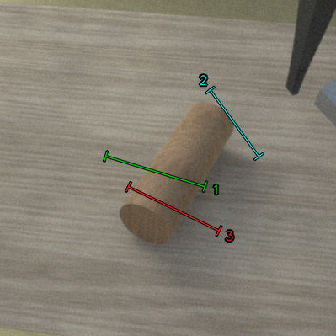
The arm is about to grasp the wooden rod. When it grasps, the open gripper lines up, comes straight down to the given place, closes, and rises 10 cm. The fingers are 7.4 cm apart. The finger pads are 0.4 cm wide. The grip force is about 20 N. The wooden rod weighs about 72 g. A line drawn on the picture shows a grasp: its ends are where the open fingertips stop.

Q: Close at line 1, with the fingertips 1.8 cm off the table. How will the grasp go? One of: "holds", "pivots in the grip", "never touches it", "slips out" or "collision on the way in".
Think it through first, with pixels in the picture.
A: Open fingertips: (105, 156) and (204, 186)
Way in: clear.
The fingers overlap it by 1.9 cm from their tips.
Width at the pads: 3.8 cm
Once gripped, the pads press on it about 10° from head-on.
Weight: about 72 g
Center of mass: (179, 169), 0.9 cm horizontally from the middle of where it's gripped
The pads can hold that.
Answer: holds
